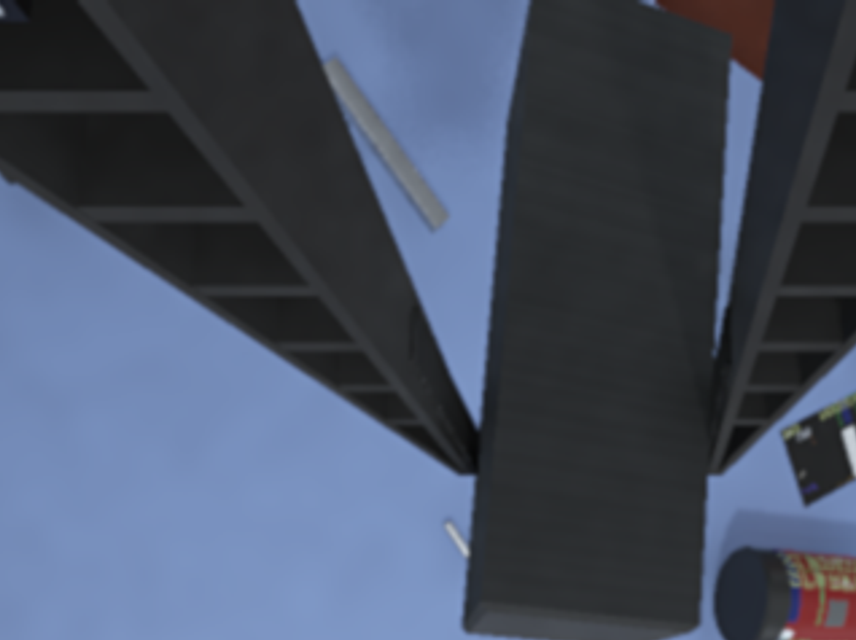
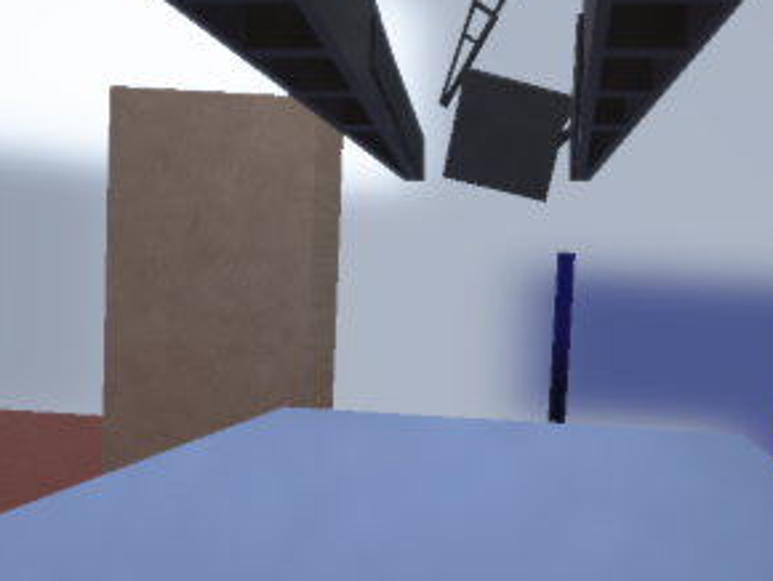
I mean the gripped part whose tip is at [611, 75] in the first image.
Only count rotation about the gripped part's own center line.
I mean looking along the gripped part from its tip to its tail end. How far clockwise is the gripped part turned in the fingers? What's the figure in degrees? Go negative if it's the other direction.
-18.0
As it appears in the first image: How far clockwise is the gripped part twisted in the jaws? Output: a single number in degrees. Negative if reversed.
18.0
